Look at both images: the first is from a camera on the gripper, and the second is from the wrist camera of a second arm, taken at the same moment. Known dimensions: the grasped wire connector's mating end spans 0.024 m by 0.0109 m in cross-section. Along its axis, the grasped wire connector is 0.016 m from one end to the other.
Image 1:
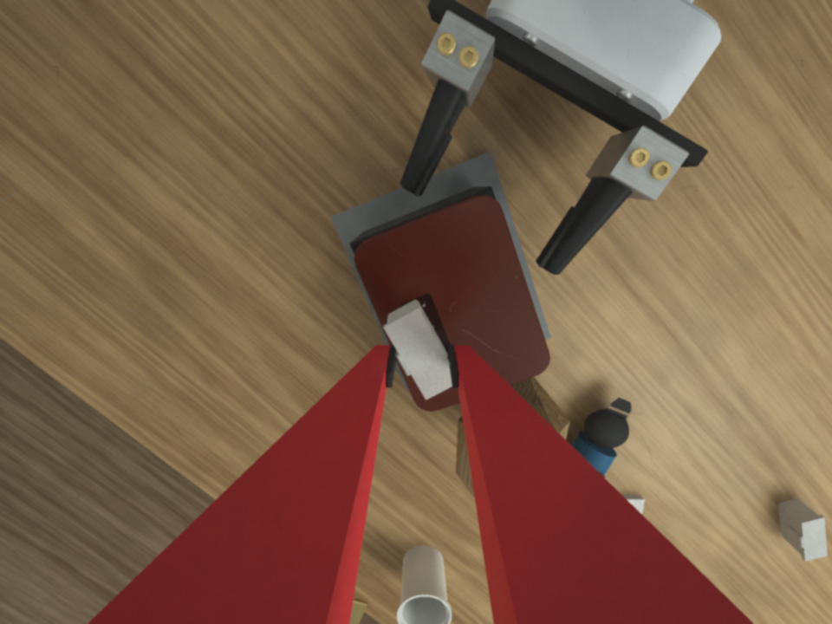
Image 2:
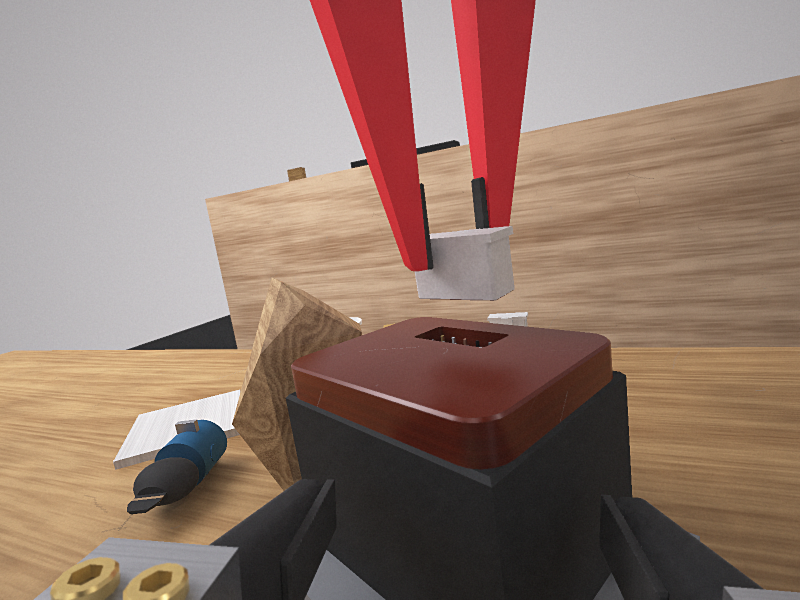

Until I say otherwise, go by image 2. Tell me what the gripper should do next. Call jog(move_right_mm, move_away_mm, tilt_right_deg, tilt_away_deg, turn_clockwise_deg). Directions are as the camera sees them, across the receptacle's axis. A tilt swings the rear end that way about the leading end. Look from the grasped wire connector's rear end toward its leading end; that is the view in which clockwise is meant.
jog(-2.8, -0.3, 1, 3, 7)

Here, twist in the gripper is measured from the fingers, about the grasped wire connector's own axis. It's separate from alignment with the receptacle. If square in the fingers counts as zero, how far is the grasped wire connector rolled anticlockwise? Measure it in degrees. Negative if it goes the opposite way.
28
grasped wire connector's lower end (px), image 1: (419, 338)
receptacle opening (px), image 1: (427, 330)
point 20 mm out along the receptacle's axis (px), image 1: (428, 351)
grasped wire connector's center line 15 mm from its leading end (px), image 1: (422, 353)
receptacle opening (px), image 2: (459, 335)
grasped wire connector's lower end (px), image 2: (465, 294)
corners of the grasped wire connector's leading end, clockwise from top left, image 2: (417, 299), (440, 288), (516, 289), (495, 301)
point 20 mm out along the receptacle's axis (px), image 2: (450, 262)
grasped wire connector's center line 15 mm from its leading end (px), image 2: (457, 238)
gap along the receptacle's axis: 11 mm
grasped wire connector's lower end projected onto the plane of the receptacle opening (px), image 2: (469, 334)
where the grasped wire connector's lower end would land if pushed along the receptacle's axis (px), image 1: (419, 327)

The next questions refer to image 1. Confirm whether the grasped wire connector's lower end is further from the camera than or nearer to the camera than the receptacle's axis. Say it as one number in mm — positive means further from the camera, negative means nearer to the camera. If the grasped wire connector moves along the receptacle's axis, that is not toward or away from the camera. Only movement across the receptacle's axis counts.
-1

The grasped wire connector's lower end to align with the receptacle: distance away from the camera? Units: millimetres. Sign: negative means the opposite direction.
1

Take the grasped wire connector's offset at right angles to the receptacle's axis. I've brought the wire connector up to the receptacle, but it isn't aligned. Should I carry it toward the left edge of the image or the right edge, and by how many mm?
The right edge, 3 mm

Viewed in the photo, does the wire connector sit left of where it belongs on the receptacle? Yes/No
Yes
